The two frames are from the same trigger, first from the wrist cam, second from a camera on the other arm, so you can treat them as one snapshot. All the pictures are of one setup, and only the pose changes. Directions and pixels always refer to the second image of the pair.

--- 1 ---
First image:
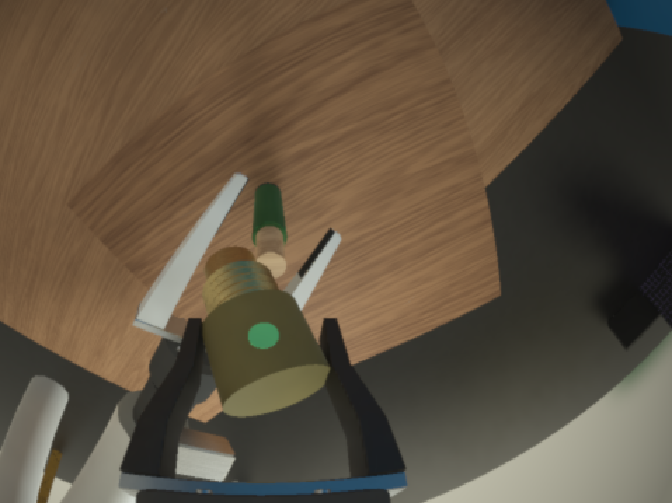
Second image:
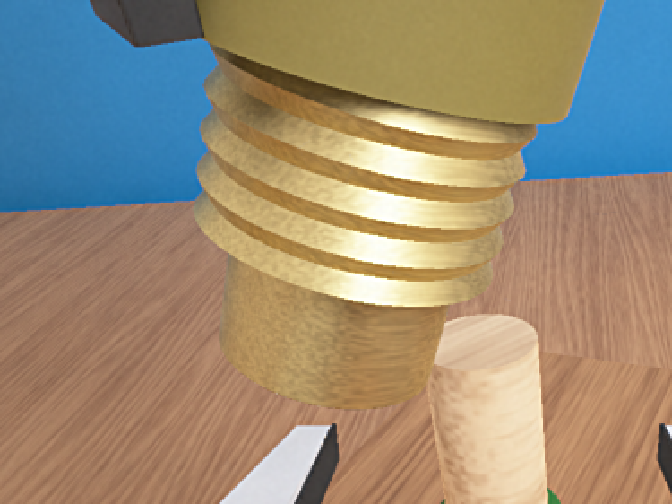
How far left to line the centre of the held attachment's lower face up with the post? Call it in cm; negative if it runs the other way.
-2.09

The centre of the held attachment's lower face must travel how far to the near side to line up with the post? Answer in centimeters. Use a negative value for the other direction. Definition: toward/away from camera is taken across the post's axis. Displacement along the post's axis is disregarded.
-0.59

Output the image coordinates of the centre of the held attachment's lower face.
(328, 351)

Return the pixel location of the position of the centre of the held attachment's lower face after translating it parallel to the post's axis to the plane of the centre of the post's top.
(336, 383)

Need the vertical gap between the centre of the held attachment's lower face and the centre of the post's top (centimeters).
0.51 cm

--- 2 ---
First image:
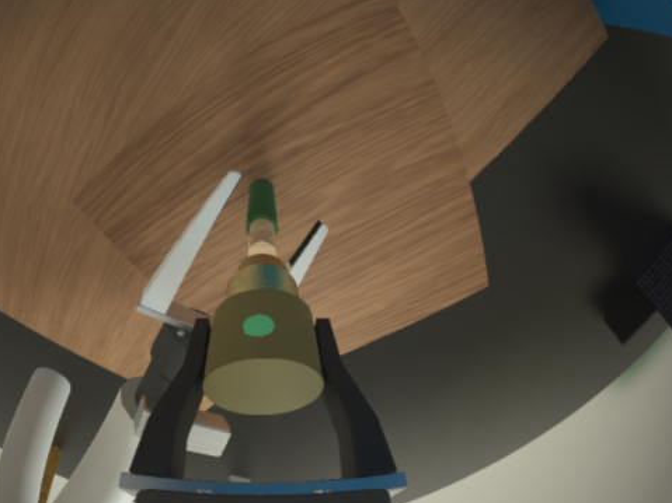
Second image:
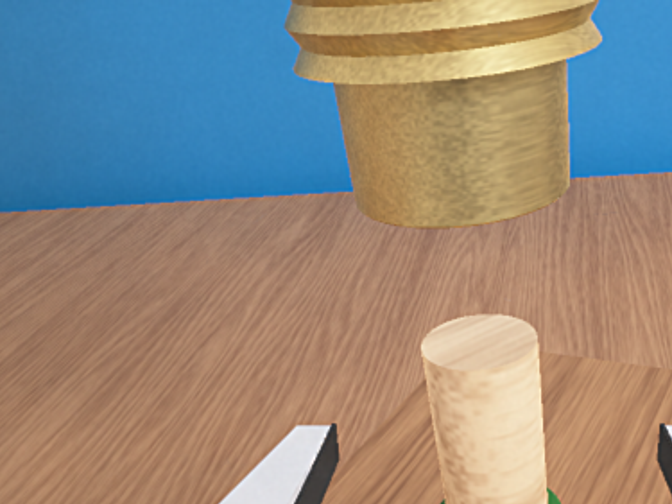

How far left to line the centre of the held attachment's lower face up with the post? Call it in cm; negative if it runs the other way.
0.00

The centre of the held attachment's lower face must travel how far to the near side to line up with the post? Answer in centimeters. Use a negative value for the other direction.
0.00

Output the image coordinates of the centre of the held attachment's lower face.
(462, 190)

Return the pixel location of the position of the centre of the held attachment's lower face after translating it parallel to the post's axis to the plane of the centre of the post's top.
(479, 340)

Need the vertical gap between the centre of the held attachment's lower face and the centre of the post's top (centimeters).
2.20 cm

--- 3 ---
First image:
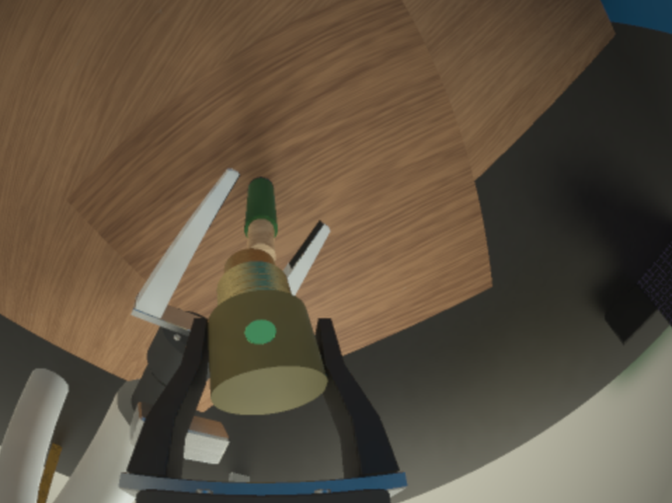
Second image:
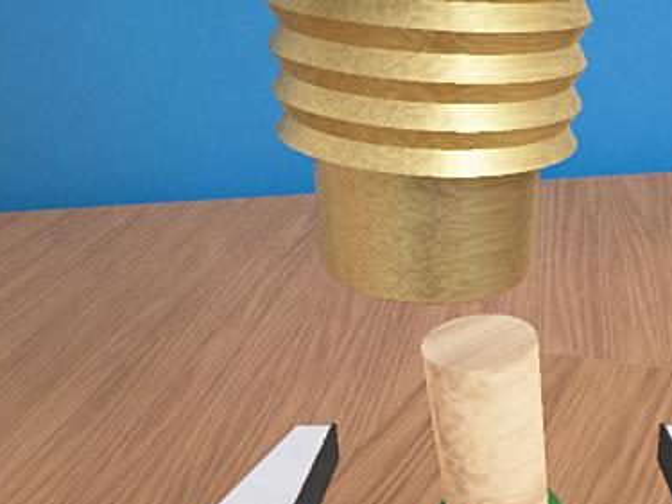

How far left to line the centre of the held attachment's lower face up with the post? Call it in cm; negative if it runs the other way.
-0.59

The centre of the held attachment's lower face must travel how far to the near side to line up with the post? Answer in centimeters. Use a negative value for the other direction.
-0.17

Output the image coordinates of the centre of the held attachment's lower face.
(426, 259)

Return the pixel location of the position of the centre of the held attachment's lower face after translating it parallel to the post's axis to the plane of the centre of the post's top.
(439, 351)

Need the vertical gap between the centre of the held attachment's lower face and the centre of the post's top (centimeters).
1.39 cm

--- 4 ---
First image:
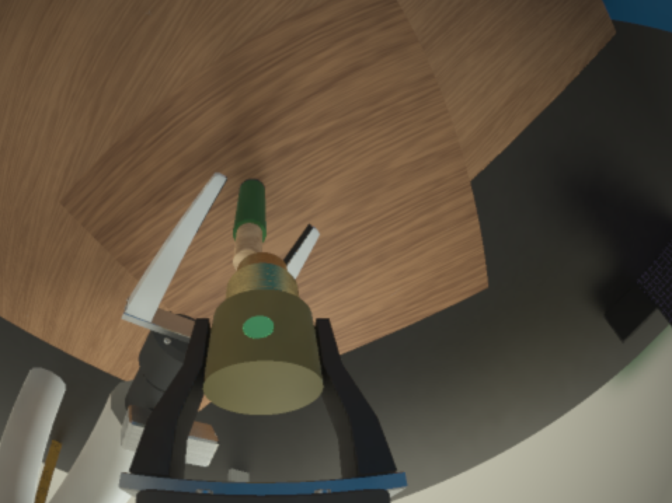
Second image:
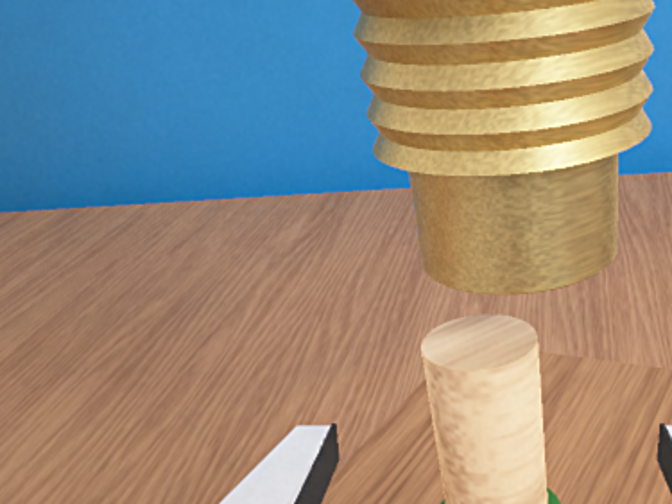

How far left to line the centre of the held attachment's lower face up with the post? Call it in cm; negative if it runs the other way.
0.69

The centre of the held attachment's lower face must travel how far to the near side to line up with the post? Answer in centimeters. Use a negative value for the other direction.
0.45

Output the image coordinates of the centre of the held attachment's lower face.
(519, 253)

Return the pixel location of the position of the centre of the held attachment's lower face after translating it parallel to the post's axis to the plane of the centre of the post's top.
(524, 322)

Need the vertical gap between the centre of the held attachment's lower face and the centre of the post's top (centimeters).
1.09 cm
